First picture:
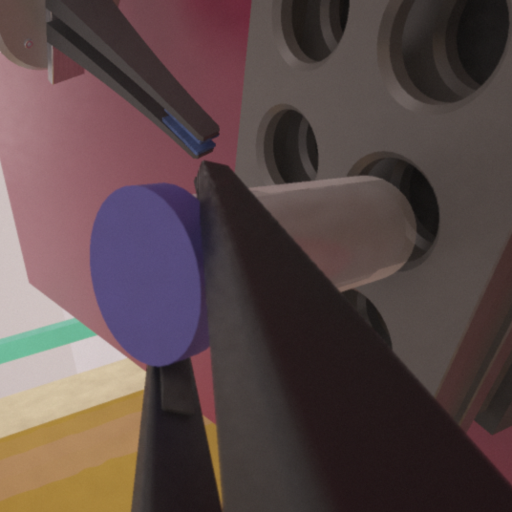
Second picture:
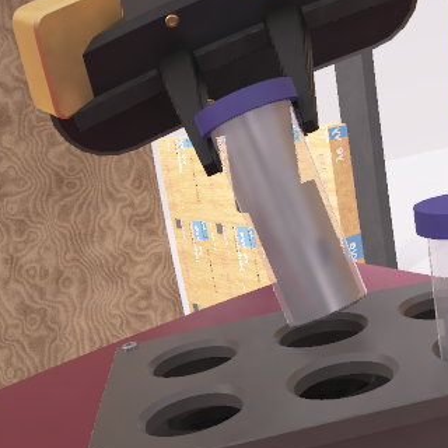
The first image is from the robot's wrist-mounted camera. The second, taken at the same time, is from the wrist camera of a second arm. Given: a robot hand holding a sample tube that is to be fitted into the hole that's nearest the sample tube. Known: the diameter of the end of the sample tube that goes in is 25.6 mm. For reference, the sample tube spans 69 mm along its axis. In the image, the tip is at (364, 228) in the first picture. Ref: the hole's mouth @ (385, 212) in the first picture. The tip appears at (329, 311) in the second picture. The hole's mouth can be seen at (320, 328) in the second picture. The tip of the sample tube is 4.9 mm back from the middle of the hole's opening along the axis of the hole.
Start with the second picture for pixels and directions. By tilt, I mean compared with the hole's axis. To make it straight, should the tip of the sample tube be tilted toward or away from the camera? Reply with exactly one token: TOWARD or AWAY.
AWAY
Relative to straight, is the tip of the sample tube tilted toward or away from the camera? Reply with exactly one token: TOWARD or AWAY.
TOWARD
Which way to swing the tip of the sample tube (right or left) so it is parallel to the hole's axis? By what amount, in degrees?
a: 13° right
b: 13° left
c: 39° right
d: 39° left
b
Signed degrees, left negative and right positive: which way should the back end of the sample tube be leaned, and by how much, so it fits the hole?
+13°
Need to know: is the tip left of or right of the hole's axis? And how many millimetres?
right, 3.5 mm
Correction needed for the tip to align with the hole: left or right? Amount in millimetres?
left, 3.5 mm
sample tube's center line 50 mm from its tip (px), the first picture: (218, 259)
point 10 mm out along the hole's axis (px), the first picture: (352, 221)
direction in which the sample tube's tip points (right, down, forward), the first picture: [0.81, -0.15, 0.56]
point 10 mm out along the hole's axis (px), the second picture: (315, 297)
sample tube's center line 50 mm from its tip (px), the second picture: (265, 157)
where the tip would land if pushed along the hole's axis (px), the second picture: (331, 327)
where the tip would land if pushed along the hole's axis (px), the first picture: (380, 223)
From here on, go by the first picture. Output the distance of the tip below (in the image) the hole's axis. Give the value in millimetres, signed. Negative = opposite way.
2.3
